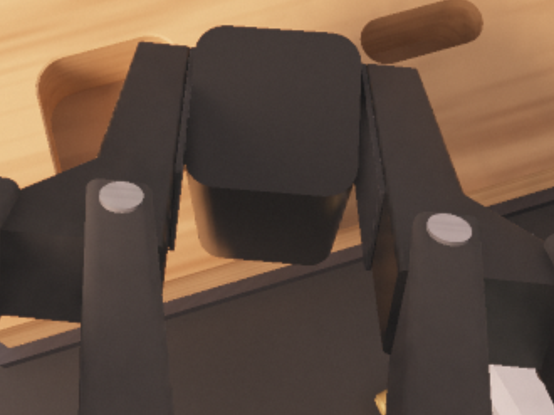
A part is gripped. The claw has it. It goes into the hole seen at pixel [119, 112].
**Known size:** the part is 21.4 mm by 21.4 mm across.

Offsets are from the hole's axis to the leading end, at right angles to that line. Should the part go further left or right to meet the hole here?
left
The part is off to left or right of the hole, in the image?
Right
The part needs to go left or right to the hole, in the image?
Left
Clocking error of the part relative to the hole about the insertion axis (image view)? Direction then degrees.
CW 22 deg
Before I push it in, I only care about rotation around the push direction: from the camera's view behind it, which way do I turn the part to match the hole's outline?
Counterclockwise
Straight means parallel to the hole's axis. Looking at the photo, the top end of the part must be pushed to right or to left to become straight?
right
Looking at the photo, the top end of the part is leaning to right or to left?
left
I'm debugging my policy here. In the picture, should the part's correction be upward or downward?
Upward
